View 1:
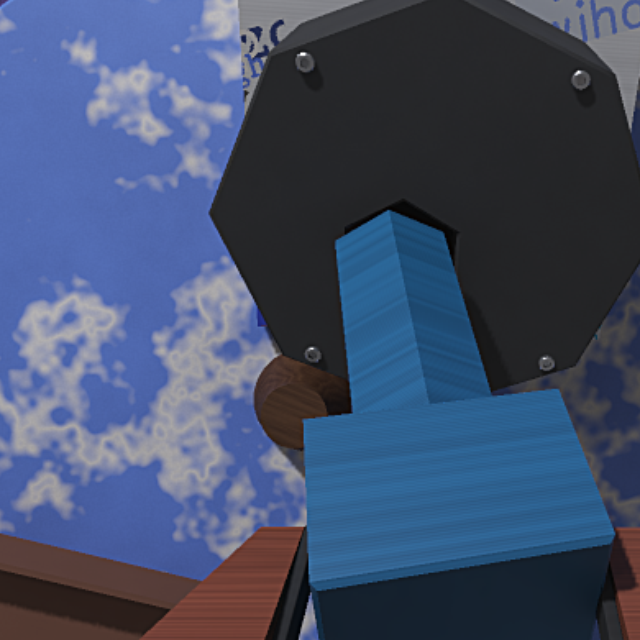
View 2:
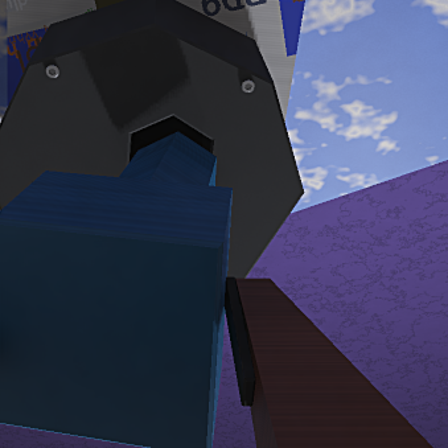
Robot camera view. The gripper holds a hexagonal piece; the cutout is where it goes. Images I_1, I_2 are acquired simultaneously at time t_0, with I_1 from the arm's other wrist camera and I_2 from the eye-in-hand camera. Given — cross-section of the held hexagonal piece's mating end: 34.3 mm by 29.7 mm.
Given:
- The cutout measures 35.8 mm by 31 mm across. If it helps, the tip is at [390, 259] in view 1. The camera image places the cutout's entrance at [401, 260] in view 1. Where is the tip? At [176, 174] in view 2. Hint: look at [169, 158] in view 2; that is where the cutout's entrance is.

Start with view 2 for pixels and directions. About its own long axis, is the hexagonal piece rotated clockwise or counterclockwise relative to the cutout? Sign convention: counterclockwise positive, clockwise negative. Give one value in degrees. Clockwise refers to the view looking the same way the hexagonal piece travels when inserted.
3
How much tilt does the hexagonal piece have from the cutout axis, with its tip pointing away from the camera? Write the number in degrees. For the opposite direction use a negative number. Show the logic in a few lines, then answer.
Tip at [176, 174]
50 mm back along its center line: [154, 222]
If it were straight, that would be at [179, 253]
The difference has a component of 28.2 px towards the camera
At about 2.75 px/mm, that's 28.2 / 2.75 = 10.3 mm
Its tail end leans asin(10.3 / 50) = 12° that way, so its tip points away from the camera
Answer: 12
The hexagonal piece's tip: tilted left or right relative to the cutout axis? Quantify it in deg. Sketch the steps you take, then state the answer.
Tip at [176, 174]
50 mm back along its center line: [154, 222]
If it were straight, that would be at [179, 253]
The difference has a component of 24.4 px left
At about 3.26 px/mm, that's 24.4 / 3.26 = 7.5 mm
Its tail end leans asin(7.5 / 50) = 9° that way, so its tip points right
Answer: right, 9 deg
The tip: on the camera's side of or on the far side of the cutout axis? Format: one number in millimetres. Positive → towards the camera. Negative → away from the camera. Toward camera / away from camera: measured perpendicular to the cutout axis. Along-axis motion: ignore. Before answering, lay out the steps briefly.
View 2: tip at [176, 174], cutout at [169, 158]
View 1: tip at [390, 259], cutout at [401, 260]
Let g be the gap along the axis, d the offset away from view 2's camera, and s the offset to the right in view 2
s ≈ 2.6 mm
In view 2 it looks 6.1 mm out along the axis: 0.46 g + 0.89 d - 0.01 s = 6.1
In view 1 it looks 0.2 mm out along the axis: 0.41 g - 0.89 d + 0.18 s = 0.2
Solving: g = 6.7 mm, d = 3.4 mm
Answer: -3.4
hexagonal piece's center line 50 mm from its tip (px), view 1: [414, 381]
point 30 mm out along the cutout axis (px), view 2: [170, 199]
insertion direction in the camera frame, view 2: [0.03, -0.37, 0.93]
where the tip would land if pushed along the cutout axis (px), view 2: [176, 165]
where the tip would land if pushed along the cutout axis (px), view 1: [391, 250]
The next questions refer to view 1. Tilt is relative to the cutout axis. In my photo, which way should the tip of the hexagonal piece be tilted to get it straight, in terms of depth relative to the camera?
Away from the camera
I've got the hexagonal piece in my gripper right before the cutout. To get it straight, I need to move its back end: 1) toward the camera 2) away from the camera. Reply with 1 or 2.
1
